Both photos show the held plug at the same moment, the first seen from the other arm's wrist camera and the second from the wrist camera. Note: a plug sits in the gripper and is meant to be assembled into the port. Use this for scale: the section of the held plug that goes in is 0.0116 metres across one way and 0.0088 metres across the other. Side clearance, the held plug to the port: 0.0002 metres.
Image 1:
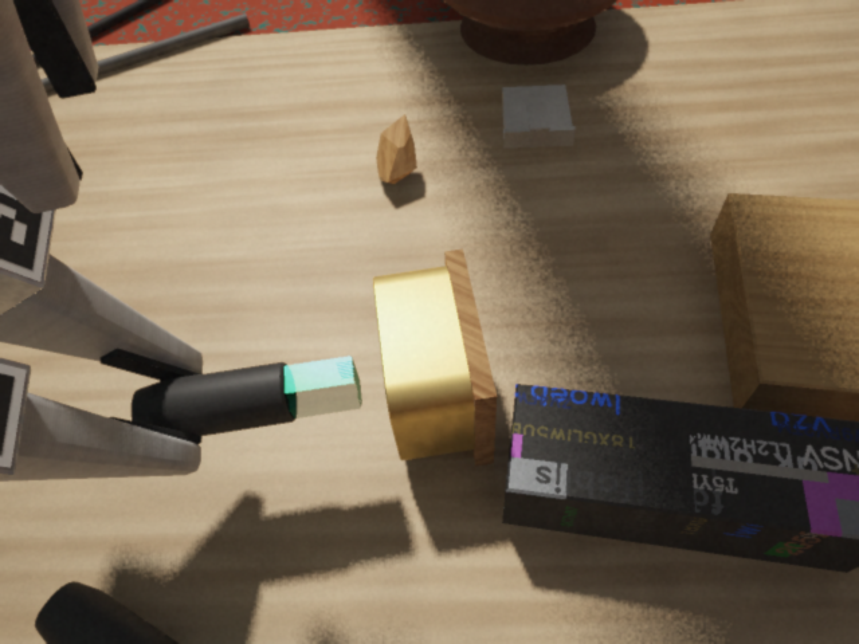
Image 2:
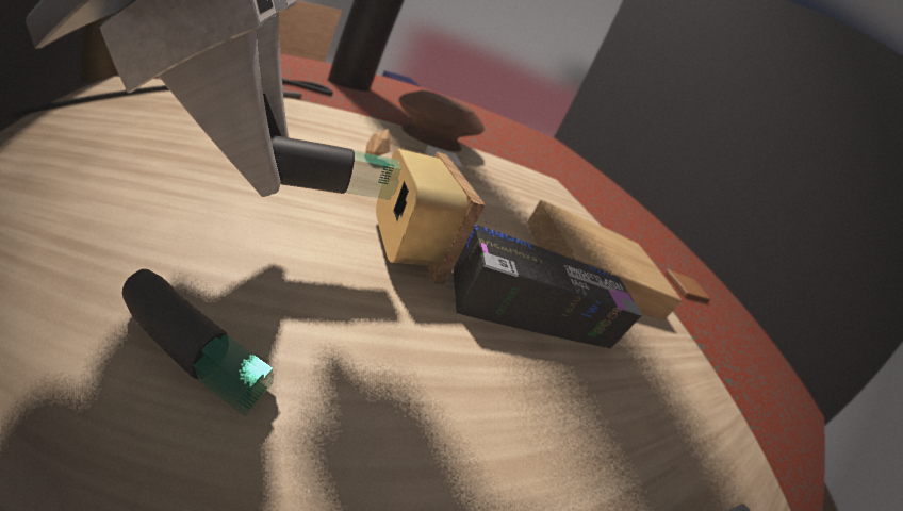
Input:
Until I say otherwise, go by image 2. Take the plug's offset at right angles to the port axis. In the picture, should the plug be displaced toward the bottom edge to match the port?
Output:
Yes
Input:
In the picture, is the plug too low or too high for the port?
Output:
It's too high in the picture.
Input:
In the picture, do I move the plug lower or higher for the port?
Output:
Move it lower in the picture.
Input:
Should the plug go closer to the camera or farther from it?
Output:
Farther
